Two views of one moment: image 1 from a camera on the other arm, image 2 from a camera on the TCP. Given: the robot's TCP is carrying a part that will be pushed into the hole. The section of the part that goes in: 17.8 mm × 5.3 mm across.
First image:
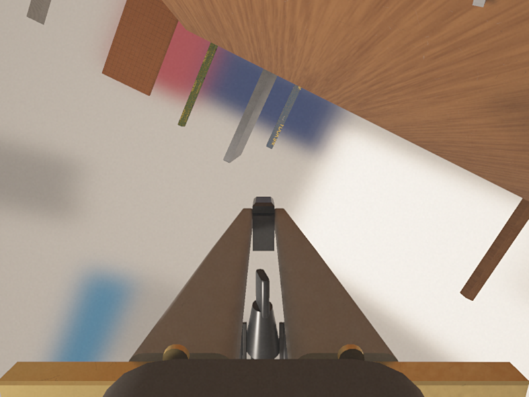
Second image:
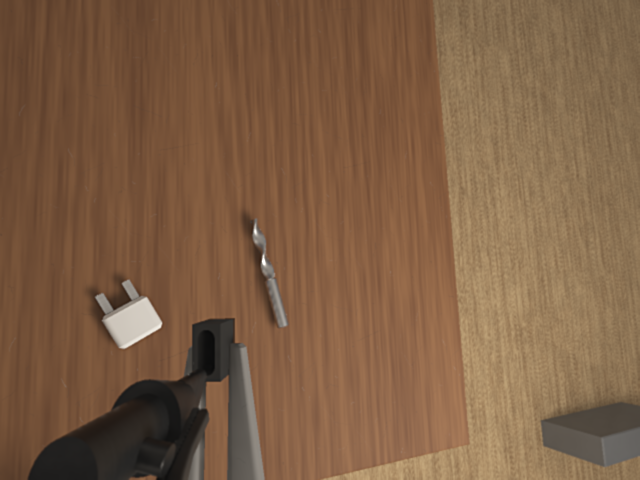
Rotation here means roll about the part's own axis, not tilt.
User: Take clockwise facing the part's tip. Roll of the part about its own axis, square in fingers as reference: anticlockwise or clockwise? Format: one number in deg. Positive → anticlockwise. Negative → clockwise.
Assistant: 14
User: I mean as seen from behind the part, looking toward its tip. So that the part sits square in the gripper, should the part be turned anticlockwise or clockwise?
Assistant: Anticlockwise
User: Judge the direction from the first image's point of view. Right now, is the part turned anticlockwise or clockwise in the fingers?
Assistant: Anticlockwise
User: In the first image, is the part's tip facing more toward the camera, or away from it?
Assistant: Toward
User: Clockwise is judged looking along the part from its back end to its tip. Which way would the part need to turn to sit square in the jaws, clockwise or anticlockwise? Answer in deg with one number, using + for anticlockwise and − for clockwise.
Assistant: 14
